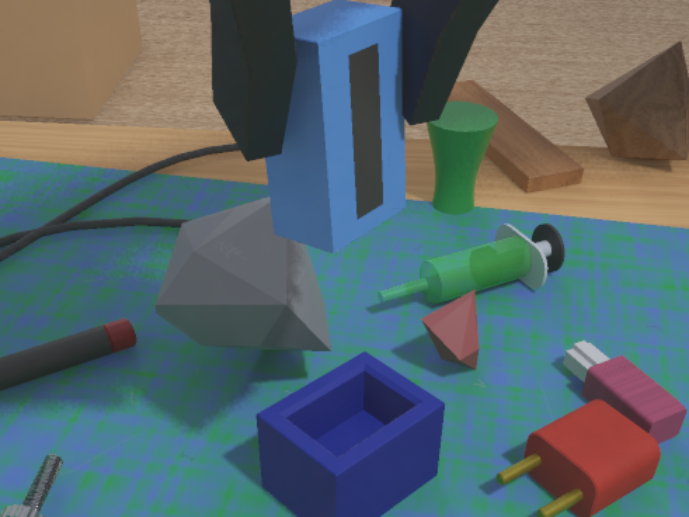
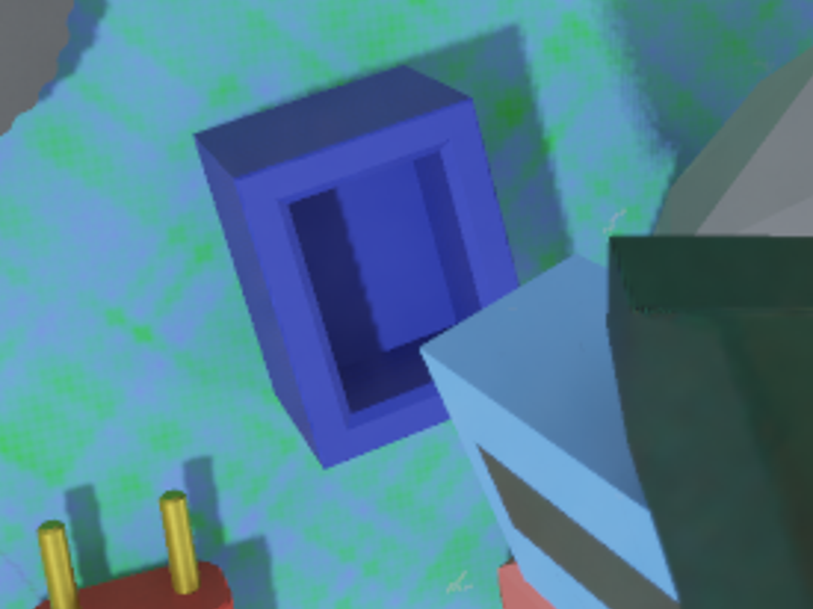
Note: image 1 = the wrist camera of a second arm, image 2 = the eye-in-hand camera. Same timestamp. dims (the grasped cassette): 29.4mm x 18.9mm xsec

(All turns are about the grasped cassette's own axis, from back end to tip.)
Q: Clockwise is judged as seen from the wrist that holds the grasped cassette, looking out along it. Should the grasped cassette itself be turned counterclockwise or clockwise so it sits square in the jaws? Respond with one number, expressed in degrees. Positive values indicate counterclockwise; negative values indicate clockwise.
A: -23
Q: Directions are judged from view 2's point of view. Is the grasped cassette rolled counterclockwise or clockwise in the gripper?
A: counterclockwise
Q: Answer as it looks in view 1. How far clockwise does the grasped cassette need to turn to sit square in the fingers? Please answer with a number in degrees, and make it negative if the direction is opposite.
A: 23
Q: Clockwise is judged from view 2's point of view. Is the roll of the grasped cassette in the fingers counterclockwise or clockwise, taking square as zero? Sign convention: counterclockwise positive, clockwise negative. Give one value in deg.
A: 23
